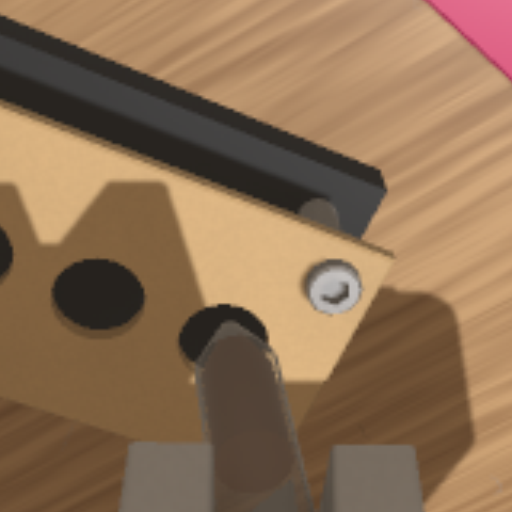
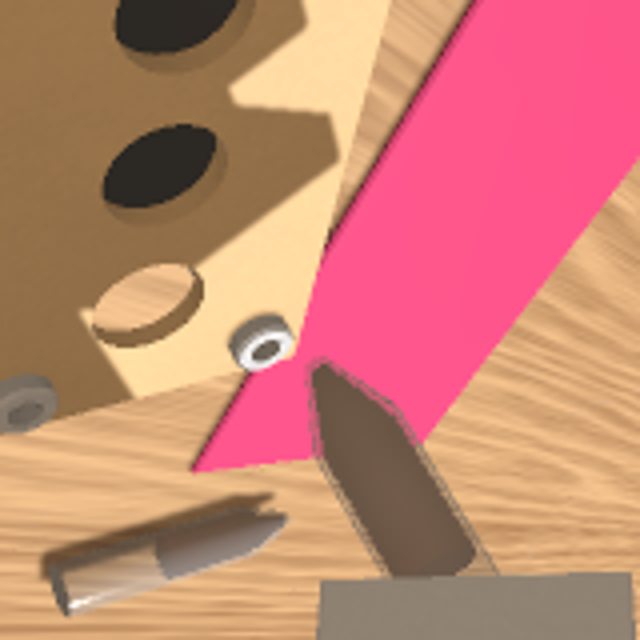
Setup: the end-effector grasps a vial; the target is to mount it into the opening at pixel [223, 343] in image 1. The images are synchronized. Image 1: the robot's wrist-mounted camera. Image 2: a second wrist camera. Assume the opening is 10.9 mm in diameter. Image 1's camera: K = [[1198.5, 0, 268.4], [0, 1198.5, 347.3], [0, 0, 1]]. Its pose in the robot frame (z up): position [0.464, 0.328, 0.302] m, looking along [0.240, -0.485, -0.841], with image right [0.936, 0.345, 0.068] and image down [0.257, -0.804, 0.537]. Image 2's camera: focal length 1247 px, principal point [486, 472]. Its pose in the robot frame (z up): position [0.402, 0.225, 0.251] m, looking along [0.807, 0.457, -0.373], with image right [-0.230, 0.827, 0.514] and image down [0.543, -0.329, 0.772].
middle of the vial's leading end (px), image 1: [229, 329]
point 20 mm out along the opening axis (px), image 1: [230, 444]
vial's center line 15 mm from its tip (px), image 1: [245, 414]
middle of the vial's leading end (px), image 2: [316, 364]
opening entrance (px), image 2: [149, 307]
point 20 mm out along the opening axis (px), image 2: [245, 475]
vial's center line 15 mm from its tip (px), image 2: [396, 500]
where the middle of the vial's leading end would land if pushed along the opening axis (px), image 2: [249, 256]
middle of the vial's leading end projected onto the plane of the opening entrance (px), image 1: [224, 268]
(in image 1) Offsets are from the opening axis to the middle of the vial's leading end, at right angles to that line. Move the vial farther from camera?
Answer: Yes
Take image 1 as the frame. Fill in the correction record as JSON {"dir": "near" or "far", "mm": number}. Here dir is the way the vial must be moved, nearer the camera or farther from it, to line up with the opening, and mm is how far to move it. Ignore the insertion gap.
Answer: {"dir": "far", "mm": 10.2}
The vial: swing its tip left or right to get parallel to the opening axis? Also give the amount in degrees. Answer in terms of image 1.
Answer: 3 deg right
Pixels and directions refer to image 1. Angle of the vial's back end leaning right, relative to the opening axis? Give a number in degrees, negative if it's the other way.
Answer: 3
